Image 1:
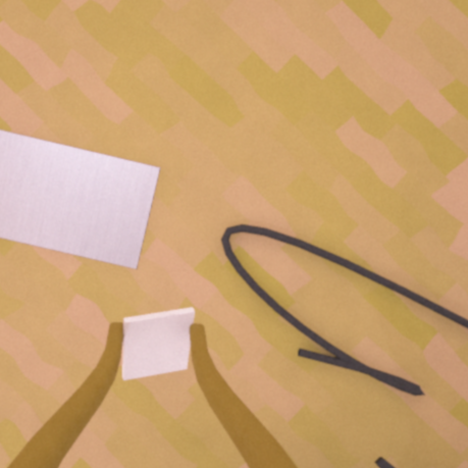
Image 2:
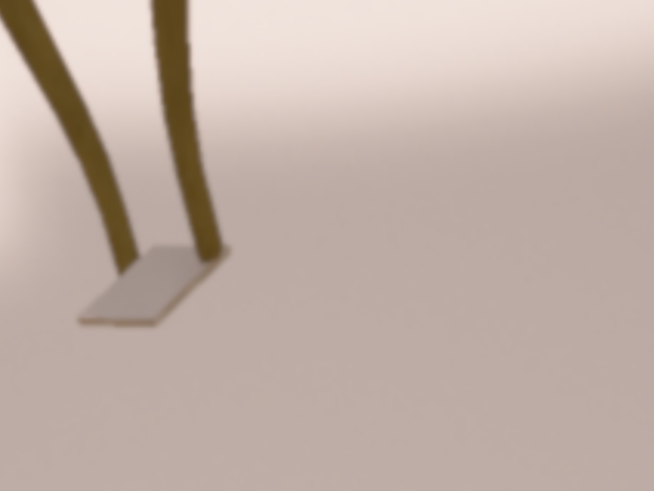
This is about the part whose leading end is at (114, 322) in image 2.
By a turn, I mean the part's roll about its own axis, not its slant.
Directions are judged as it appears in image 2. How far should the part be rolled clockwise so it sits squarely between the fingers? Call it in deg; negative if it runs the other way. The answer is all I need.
-15.2

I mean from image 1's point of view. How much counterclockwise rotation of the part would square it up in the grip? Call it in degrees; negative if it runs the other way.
-15.2

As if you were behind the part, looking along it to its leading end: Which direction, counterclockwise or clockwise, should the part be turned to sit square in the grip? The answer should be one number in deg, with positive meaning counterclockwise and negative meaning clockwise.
-15.2

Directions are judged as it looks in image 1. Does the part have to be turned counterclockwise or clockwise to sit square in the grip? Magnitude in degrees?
clockwise, 15.2°
